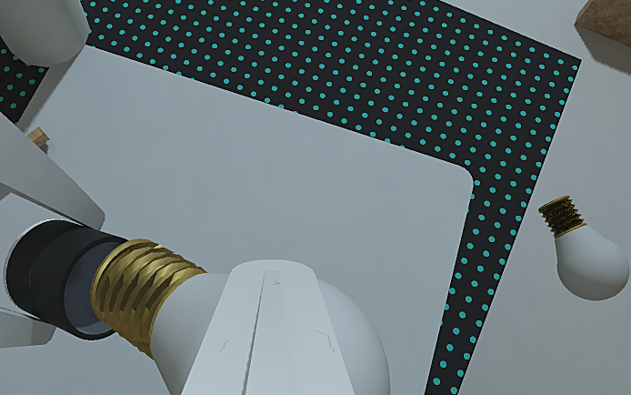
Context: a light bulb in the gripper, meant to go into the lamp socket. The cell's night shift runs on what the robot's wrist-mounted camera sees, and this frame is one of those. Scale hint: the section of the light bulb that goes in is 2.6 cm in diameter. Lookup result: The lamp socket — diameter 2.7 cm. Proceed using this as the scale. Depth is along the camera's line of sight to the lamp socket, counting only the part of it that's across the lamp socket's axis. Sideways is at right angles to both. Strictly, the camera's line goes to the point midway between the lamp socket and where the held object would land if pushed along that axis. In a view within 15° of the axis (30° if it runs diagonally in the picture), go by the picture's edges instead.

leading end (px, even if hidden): (127, 279)
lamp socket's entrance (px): (105, 288)
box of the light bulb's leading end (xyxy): [90, 240, 160, 319]
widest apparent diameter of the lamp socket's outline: 97 px
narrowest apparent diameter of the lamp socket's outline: 71 px
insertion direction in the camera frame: [-0.78, -0.13, 0.61]
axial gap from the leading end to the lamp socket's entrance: 9.9 mm
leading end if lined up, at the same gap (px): (127, 296)
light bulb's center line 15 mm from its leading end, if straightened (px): (164, 293)
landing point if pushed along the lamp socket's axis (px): (105, 271)

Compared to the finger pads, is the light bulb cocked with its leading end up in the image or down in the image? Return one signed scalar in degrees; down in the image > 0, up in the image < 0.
-10

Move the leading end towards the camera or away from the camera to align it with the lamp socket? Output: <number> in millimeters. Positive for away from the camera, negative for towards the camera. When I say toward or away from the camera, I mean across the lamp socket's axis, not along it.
2.4

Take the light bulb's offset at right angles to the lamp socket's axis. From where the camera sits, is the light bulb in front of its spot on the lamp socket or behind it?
in front

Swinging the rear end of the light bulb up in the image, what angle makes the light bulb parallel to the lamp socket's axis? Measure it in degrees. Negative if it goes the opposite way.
9
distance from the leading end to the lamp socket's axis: 4.9 mm
